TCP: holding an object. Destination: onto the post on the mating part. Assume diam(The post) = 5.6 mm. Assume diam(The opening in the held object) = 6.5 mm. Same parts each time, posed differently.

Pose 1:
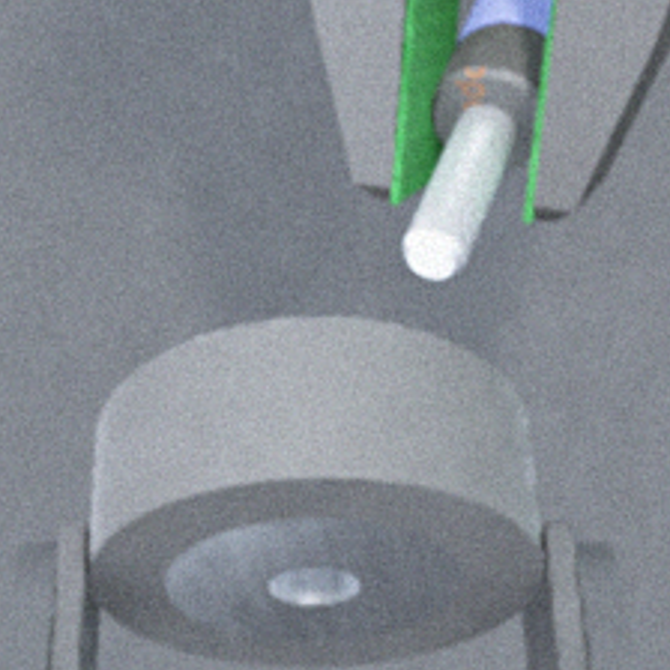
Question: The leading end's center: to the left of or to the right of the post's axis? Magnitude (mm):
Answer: Left, 3.1 mm

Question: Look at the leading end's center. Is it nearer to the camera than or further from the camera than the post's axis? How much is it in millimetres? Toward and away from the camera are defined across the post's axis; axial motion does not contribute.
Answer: Nearer, 2.7 mm

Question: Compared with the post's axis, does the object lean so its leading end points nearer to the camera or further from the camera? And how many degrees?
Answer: Nearer, 1.0°

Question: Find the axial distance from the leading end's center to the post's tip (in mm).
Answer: 23.5 mm

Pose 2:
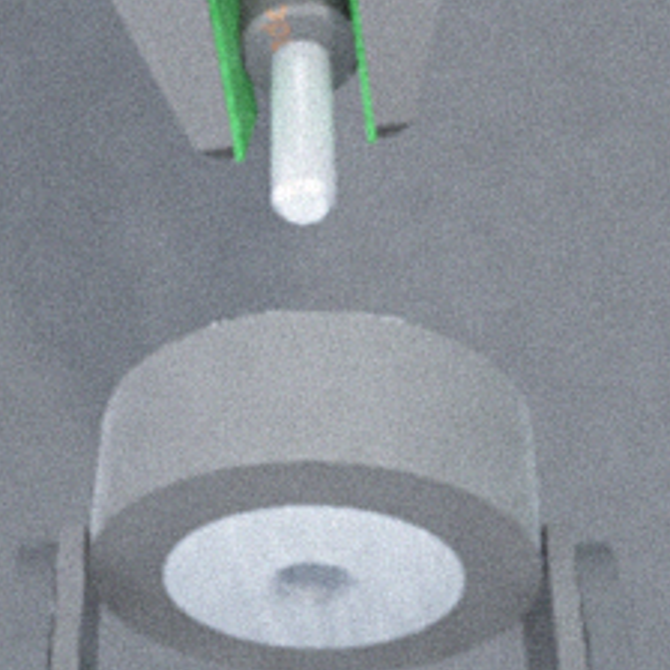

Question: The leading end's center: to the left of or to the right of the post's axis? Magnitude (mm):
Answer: Right, 0.5 mm

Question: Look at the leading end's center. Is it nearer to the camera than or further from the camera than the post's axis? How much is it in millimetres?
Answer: Nearer, 5.2 mm

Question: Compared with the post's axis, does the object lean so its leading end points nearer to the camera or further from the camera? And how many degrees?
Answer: Further, 3.4°

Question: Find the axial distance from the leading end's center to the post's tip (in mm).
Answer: 27.0 mm

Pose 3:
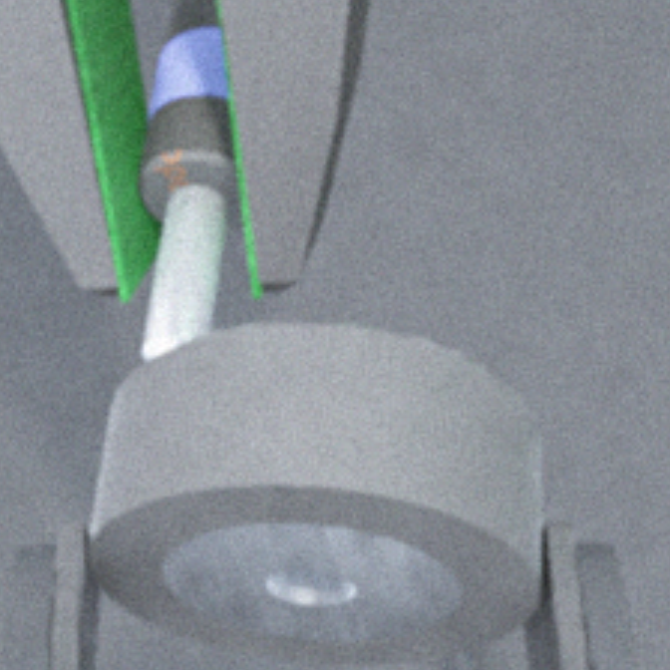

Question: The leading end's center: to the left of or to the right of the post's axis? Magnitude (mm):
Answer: Right, 12.9 mm

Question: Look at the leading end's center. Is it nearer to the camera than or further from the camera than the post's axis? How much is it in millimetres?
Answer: Nearer, 11.1 mm

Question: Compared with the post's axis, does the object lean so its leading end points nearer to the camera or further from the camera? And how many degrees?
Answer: Nearer, 1.2°

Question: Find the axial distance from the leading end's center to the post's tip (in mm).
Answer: 11.6 mm

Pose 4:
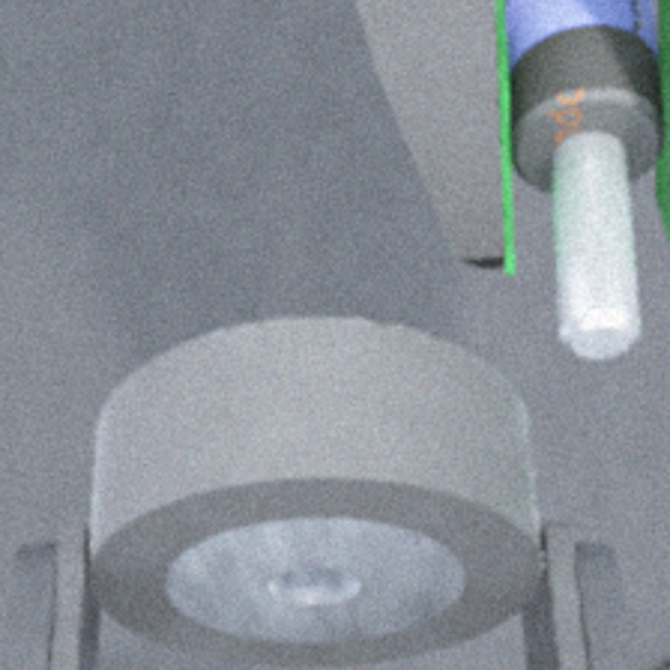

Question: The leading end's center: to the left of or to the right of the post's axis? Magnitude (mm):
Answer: Left, 21.2 mm

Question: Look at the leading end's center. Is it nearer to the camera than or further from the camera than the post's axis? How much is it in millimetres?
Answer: Further, 5.6 mm

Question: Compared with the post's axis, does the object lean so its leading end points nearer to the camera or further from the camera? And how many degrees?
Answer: Nearer, 1.3°

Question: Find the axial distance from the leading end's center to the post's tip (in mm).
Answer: 4.1 mm

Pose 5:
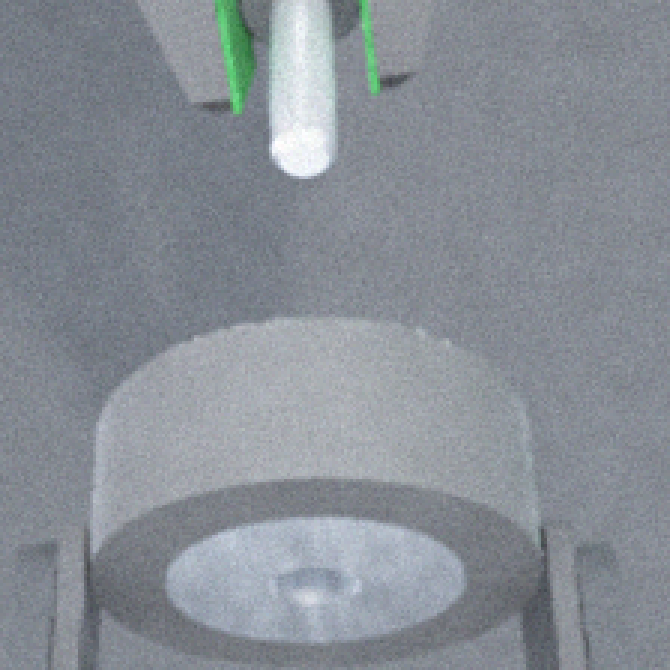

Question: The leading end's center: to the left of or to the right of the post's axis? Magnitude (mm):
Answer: 0.0 mm

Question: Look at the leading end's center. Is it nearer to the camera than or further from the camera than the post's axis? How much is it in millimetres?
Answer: 0.0 mm

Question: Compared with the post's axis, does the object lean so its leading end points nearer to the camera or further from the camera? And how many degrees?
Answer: 0.0°

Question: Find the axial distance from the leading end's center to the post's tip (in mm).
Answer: 27.5 mm

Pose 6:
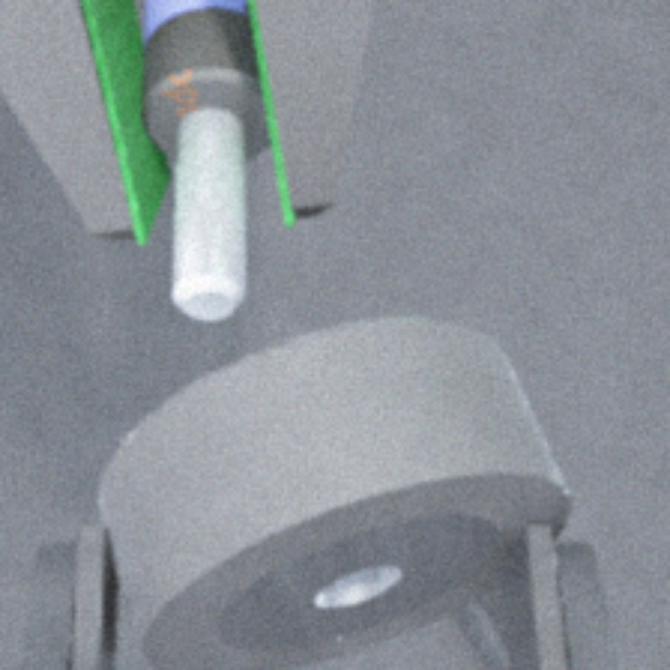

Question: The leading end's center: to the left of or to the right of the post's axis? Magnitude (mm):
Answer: Right, 7.3 mm

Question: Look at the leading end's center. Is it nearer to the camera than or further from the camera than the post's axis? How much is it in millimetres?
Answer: Further, 1.3 mm

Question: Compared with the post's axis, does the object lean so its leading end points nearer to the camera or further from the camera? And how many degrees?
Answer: Nearer, 2.3°

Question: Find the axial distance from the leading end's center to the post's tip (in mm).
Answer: 11.2 mm

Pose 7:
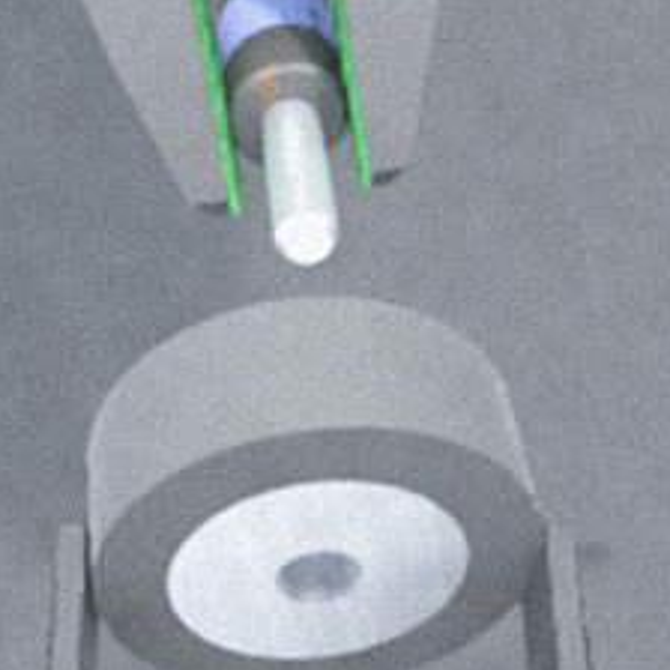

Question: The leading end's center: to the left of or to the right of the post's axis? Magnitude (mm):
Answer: Left, 3.1 mm

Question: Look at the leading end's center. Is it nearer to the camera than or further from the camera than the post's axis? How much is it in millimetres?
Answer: Further, 0.2 mm

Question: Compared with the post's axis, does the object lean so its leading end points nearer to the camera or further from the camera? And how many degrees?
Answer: Nearer, 1.3°

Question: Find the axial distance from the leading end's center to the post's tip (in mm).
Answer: 23.0 mm

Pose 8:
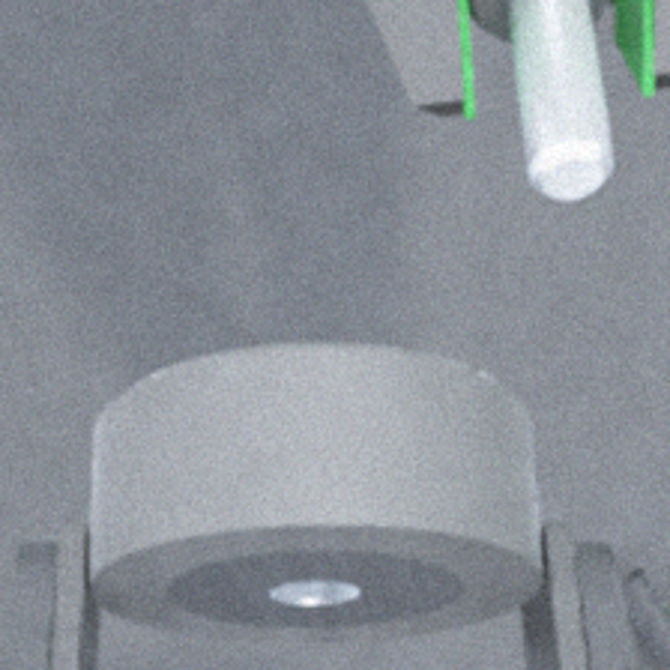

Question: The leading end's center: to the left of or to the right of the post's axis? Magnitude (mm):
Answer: Left, 19.6 mm

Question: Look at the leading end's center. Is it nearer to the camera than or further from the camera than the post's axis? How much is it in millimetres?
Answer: Further, 13.9 mm

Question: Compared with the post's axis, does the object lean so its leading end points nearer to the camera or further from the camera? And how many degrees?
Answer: Nearer, 9.0°

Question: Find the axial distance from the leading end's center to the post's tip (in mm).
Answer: 9.6 mm
